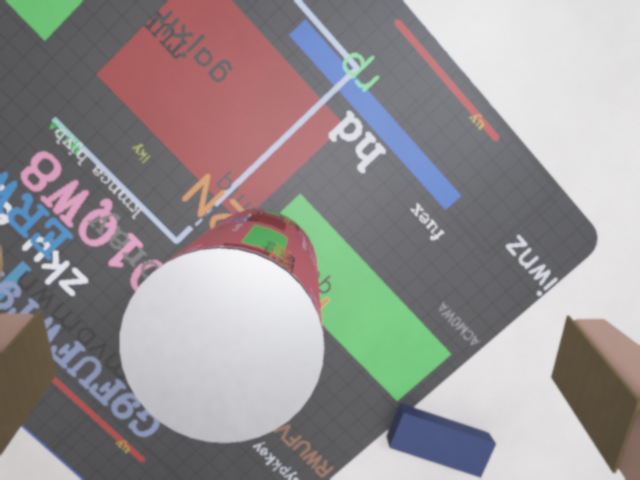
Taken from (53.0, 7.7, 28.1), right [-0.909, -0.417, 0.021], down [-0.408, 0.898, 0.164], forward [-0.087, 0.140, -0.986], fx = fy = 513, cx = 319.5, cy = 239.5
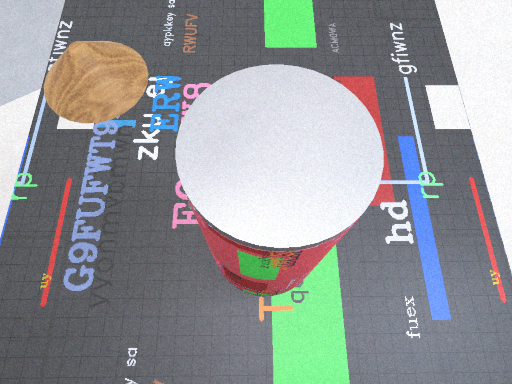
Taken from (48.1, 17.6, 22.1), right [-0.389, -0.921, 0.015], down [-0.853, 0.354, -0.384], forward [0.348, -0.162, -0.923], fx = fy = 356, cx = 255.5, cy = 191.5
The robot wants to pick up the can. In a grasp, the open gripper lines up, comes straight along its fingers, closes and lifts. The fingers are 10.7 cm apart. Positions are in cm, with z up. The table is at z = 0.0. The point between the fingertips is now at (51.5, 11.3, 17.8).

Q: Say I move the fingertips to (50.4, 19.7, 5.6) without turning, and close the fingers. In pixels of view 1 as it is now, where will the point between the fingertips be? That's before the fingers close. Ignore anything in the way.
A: (254, 413)

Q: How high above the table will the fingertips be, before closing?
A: 5.6 cm

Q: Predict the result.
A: The fingers miss it, and close on air.
